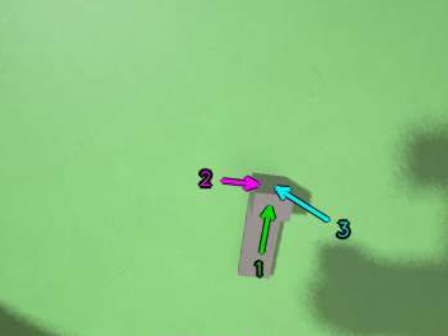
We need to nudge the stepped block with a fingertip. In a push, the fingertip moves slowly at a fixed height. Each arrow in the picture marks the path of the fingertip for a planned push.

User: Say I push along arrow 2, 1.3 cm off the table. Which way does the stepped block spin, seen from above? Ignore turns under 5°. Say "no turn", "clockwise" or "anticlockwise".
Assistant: clockwise
